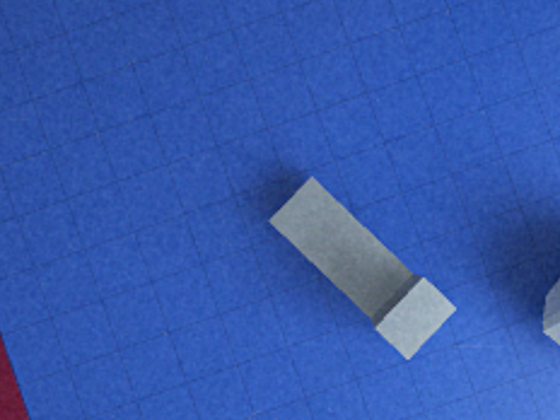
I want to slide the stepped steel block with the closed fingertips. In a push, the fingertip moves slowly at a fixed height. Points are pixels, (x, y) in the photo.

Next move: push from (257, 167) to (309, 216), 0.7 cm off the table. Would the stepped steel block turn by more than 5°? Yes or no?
No
